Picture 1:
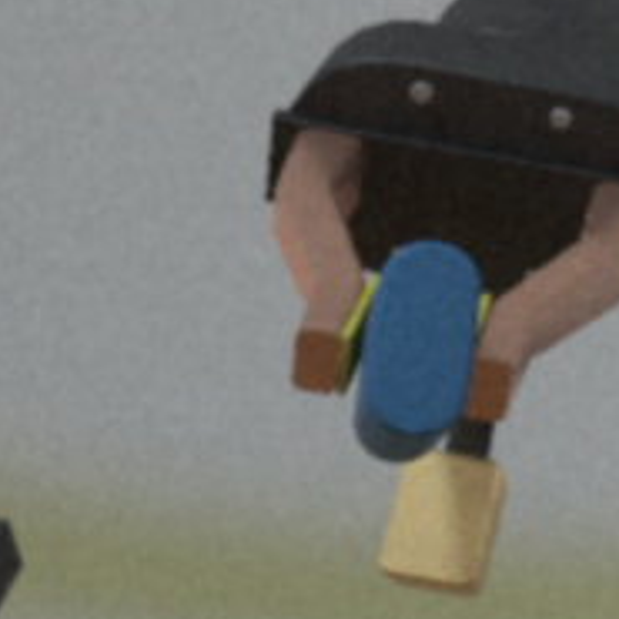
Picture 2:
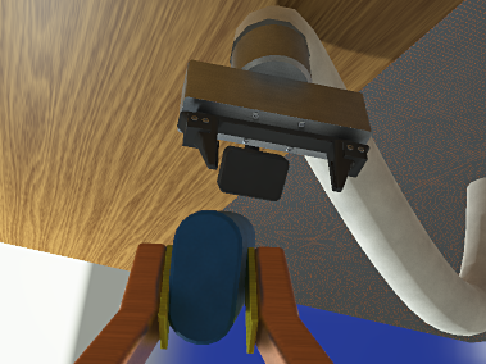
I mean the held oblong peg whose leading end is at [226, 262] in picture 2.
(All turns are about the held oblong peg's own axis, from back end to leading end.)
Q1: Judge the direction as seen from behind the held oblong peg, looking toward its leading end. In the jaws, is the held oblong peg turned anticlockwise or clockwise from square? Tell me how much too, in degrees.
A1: clockwise, 4°
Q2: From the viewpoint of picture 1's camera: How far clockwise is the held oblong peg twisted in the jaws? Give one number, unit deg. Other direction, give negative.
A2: -4
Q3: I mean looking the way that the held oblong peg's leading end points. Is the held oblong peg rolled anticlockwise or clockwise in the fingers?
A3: clockwise
